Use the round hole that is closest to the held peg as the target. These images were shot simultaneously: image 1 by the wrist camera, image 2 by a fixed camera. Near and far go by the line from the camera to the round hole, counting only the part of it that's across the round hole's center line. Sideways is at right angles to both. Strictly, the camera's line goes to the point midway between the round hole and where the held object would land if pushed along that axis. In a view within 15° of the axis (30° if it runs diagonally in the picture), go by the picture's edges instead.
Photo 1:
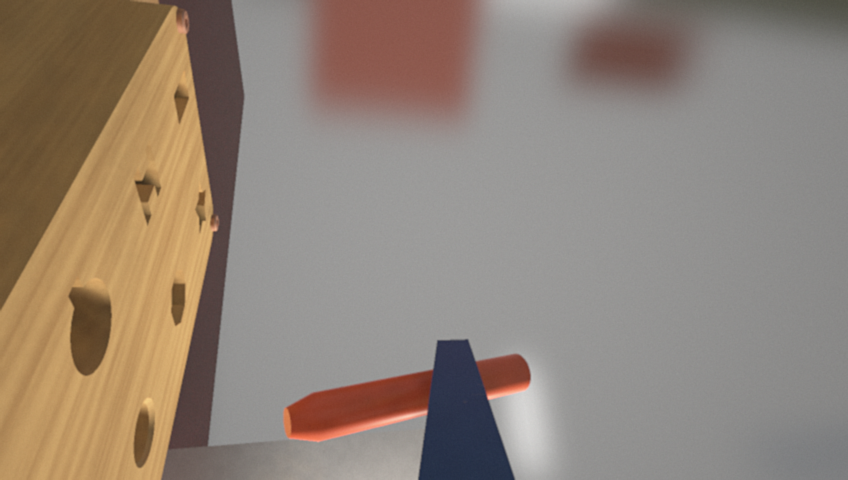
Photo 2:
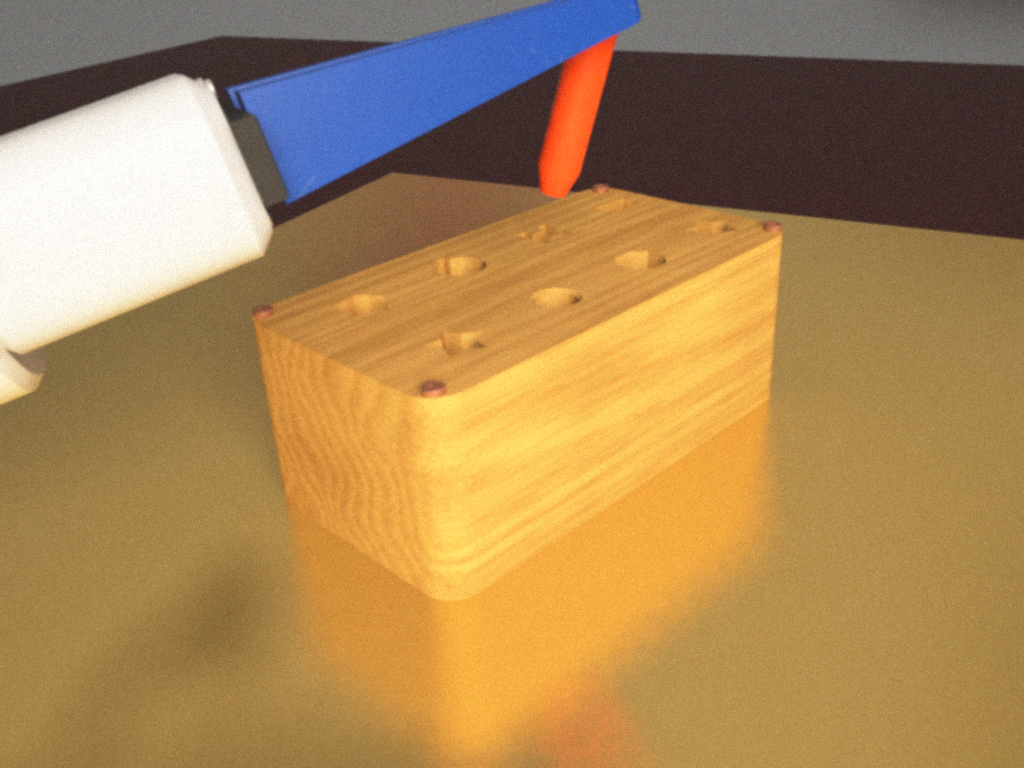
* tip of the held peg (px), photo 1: (287, 422)
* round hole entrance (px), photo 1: (144, 432)
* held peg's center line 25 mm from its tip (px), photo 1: (375, 403)
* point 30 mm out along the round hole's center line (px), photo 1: (274, 422)
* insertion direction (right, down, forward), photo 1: [-0.97, -0.02, -0.24]
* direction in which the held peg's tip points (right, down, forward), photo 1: [-0.86, 0.02, -0.51]
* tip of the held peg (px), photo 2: (552, 193)
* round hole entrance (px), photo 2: (556, 297)
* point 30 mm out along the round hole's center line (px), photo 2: (553, 203)
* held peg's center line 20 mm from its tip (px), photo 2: (569, 126)
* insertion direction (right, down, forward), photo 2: [0.05, 0.89, 0.46]
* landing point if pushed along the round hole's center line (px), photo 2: (555, 297)
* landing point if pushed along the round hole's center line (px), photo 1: (144, 433)

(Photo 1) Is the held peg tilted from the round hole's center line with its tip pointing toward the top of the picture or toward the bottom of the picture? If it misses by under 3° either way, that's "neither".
down

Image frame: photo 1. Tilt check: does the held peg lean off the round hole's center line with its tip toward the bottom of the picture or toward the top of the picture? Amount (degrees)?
down, 8°

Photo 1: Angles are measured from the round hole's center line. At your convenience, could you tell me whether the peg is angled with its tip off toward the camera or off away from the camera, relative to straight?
Toward

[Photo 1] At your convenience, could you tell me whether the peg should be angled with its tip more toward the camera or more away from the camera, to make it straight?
Away

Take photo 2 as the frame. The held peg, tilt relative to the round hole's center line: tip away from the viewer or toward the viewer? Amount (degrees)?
toward, 3°
